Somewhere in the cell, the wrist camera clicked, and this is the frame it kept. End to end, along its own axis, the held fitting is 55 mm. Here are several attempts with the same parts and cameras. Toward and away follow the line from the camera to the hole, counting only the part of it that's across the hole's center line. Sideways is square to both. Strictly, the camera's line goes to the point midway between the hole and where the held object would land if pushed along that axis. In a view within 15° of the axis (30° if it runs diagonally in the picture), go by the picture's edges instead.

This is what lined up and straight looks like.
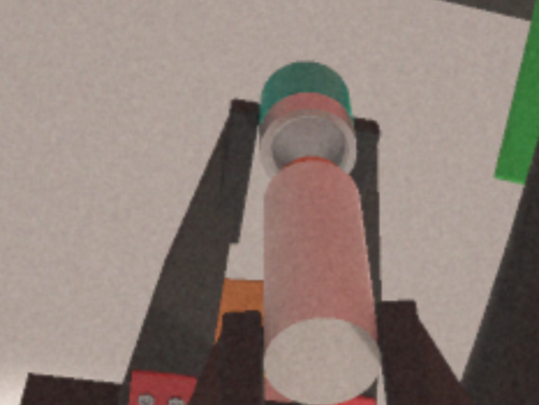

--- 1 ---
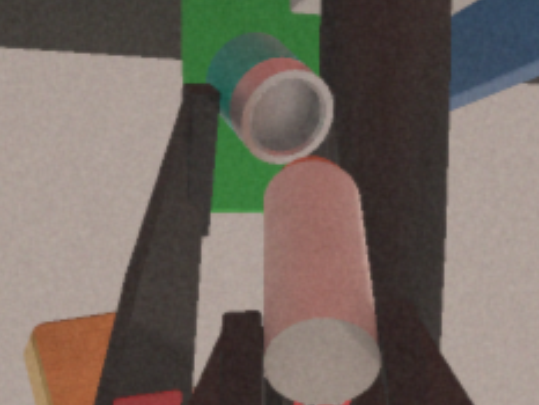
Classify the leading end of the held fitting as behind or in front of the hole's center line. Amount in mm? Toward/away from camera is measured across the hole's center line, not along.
behind, 6.7 mm

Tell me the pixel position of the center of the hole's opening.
(288, 118)

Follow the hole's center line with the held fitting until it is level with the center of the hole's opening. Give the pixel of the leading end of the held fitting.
(284, 157)

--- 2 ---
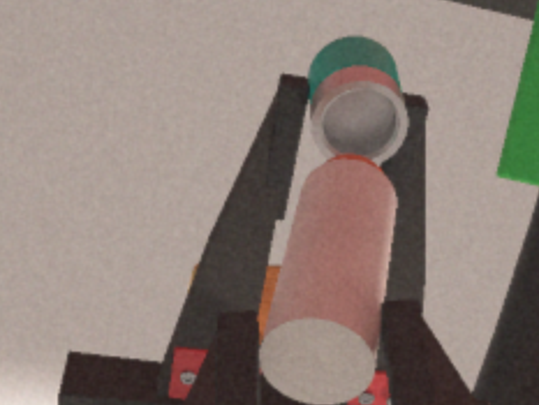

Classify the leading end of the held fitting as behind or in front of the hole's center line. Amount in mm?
behind, 2.7 mm

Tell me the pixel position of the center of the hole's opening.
(359, 125)

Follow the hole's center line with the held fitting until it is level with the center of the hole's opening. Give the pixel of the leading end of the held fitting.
(345, 138)

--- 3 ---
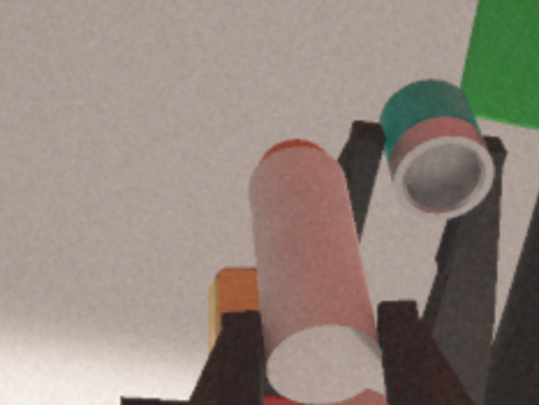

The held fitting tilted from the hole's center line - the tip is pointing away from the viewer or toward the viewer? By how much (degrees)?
toward, 2.1 degrees

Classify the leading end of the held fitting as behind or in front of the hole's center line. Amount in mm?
in front, 12.2 mm

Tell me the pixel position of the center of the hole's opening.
(443, 179)

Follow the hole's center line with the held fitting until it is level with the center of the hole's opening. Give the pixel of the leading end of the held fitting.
(293, 167)

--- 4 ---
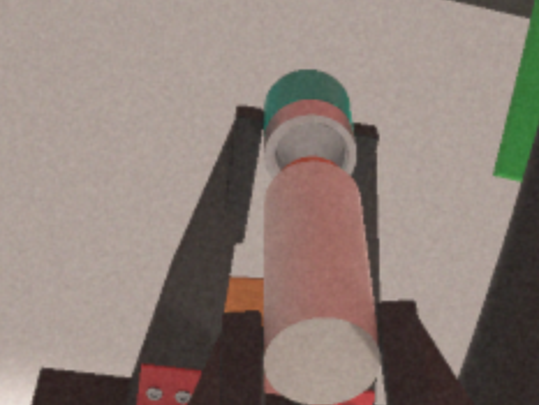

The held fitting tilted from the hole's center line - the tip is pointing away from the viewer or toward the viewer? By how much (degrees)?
away, 0.2 degrees

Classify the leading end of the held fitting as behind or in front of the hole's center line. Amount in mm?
in front, 6.5 mm

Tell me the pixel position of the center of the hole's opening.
(310, 156)

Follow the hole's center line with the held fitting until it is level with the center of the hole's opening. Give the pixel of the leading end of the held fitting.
(307, 131)

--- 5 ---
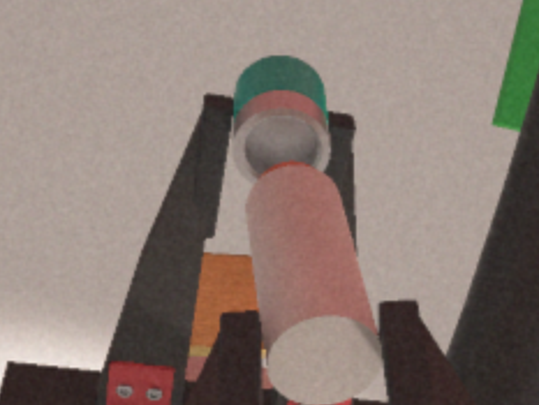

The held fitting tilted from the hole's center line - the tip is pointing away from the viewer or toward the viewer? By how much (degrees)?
away, 4.3 degrees

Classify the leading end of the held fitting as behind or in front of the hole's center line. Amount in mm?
behind, 1.8 mm

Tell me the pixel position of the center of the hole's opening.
(281, 151)

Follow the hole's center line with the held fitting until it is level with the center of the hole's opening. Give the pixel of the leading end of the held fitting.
(288, 157)

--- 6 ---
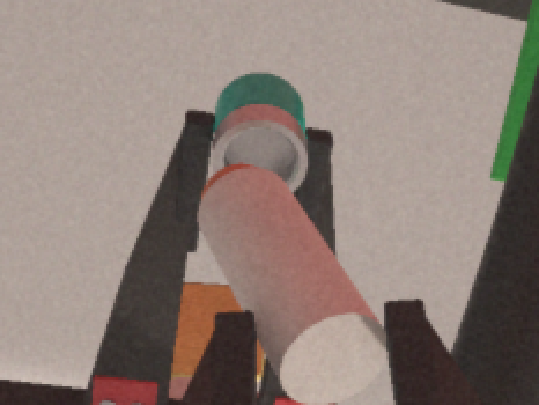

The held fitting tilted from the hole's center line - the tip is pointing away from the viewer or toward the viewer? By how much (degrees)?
away, 1.1 degrees

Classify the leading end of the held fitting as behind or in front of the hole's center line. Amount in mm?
in front, 3.1 mm

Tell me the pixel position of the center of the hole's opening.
(259, 163)

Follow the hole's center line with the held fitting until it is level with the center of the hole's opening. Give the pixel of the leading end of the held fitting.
(237, 150)

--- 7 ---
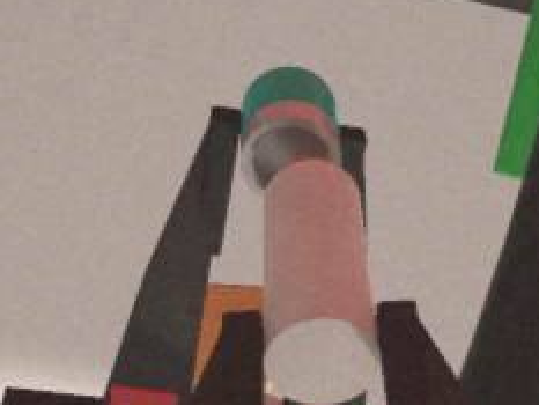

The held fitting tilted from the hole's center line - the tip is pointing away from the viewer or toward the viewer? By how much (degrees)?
0.0 degrees

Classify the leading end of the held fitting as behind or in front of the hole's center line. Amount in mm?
behind, 3.0 mm

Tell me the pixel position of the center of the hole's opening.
(290, 162)

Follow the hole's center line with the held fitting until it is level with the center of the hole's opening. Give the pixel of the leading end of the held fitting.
(309, 174)
